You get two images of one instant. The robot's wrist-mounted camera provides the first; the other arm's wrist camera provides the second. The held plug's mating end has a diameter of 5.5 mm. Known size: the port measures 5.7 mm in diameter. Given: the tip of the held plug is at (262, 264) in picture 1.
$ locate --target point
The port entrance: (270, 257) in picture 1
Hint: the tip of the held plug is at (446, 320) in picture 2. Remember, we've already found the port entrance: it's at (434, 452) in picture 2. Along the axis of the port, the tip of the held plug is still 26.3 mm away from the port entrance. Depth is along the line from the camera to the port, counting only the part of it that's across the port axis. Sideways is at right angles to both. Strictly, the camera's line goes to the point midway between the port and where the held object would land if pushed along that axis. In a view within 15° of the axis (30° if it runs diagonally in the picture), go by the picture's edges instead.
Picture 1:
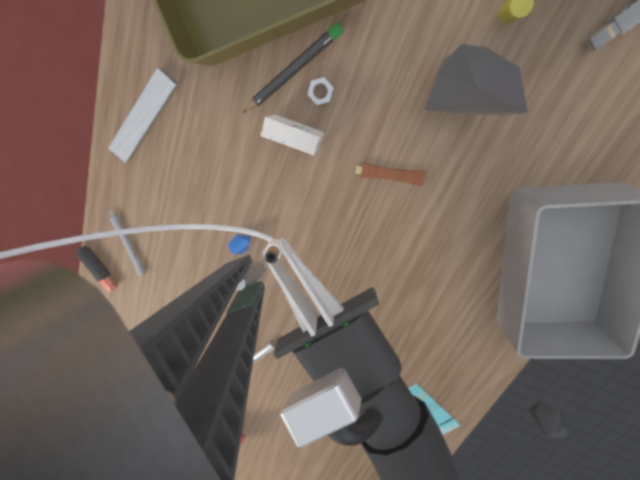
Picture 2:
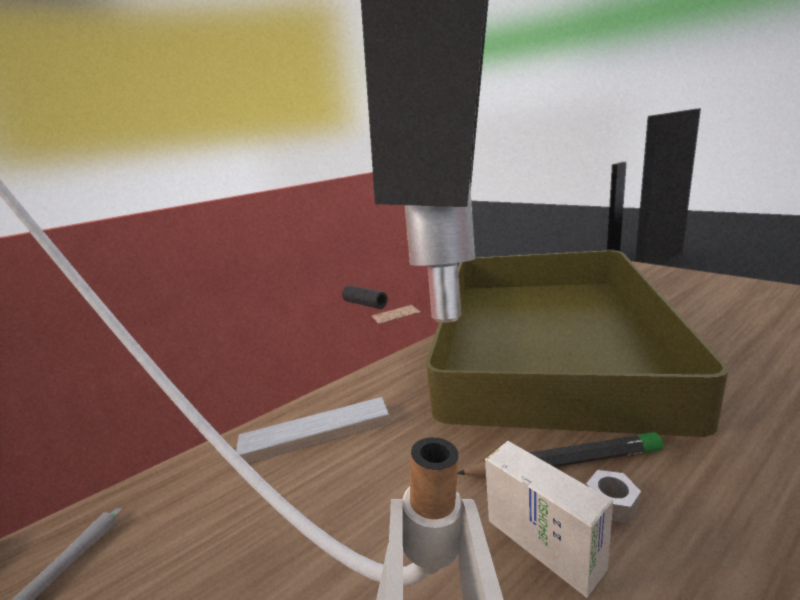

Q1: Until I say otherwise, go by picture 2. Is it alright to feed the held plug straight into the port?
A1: No. Swing the held plug's rear end 7° to the right and 9° nearer to the camera, pivoting on its tip. Shift the held plug 1.1 mm to the left and 4.8 mm nearer to the camera. Then slide it straight in.
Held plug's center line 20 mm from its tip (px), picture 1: (250, 273)
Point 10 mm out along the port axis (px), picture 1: (268, 262)
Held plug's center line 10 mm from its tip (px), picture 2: (442, 266)
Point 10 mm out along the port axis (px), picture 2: (436, 409)
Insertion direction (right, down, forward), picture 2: [-0.01, 0.94, 0.33]
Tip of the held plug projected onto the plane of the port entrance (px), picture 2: (440, 437)
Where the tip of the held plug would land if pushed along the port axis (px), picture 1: (269, 251)
